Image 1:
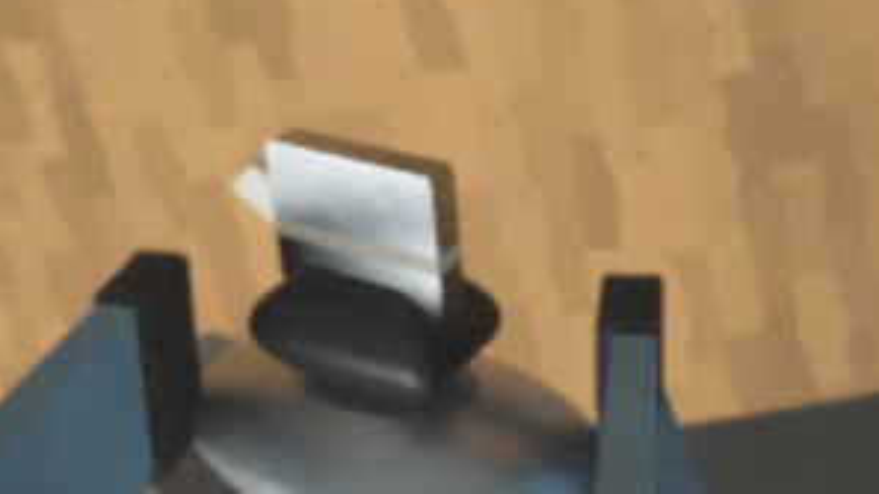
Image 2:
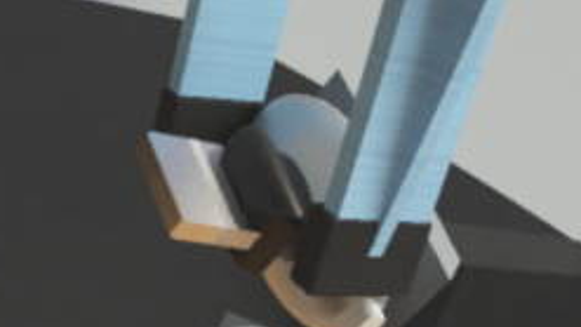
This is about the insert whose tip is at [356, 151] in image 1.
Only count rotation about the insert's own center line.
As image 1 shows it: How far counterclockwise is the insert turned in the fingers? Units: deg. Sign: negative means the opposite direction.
-24
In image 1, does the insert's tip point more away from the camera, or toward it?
Toward
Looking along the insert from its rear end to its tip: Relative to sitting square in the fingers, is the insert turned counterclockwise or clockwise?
Counterclockwise
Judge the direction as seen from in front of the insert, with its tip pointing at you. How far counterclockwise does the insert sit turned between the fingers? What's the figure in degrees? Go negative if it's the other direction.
-24
